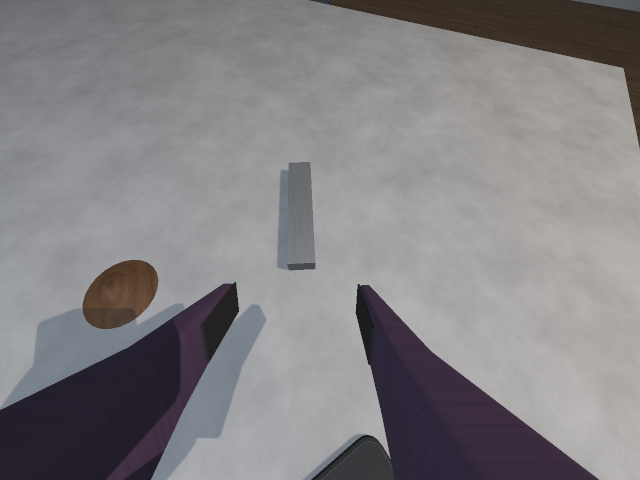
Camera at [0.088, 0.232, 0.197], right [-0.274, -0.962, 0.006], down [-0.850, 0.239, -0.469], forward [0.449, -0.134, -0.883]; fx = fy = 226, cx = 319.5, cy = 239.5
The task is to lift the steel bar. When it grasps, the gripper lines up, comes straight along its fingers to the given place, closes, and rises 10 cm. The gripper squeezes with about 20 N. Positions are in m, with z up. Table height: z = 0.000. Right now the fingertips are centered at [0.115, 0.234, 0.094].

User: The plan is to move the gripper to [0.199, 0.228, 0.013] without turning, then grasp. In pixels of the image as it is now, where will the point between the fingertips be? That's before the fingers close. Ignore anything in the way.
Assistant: [290, 230]

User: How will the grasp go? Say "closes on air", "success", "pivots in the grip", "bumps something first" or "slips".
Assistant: success

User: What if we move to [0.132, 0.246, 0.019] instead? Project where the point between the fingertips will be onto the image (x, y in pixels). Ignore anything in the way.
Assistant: [285, 303]

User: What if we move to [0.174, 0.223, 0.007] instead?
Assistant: [302, 254]

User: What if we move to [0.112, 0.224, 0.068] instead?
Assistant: [321, 309]
